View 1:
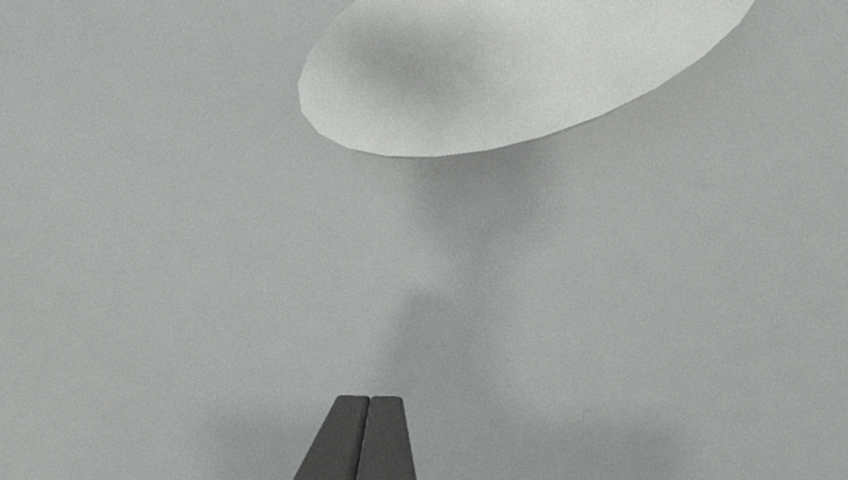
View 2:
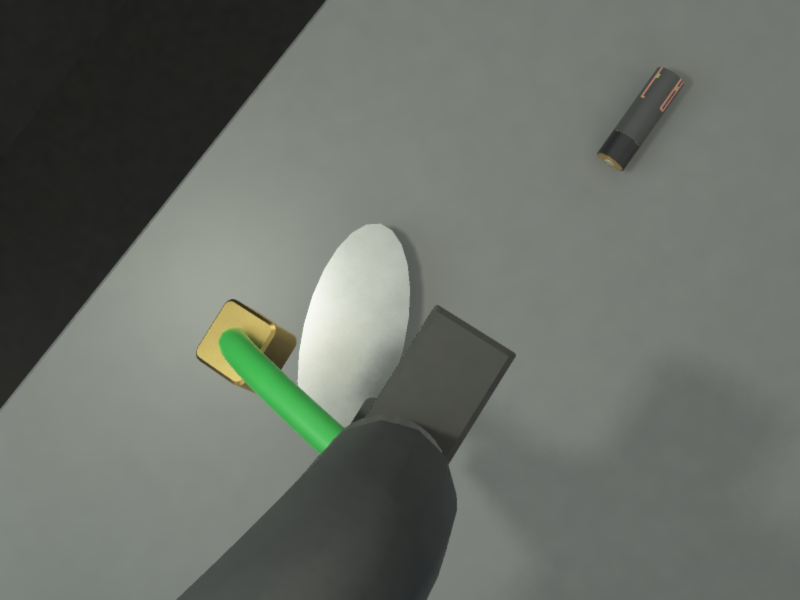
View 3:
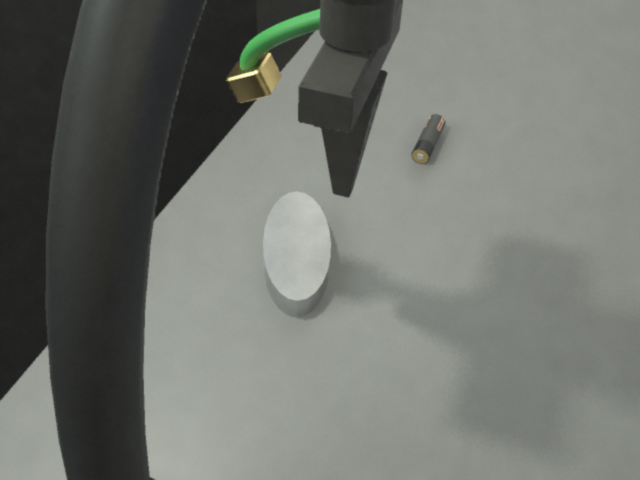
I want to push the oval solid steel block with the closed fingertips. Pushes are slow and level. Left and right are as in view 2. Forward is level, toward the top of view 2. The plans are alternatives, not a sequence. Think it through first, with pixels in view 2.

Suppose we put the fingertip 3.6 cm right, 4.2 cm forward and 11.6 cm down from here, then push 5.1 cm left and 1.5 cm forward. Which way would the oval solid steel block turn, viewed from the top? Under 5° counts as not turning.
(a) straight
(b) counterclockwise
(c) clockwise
Center of mass: (354, 335)
Path: (445, 359) to (367, 336)
Looking along the push, its line passes 0.2 cm right of the center of mass.
That leaves almost no lever to turn it.
Answer: a

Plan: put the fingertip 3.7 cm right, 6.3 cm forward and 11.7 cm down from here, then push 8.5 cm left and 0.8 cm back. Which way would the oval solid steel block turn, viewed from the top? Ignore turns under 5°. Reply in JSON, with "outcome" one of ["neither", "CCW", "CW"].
Center of mass: (354, 335)
Path: (446, 327) to (314, 340)
Looking along the push, its line passes 0.1 cm left of the center of mass.
That leaves almost no lever to turn it.
Answer: {"outcome": "neither"}
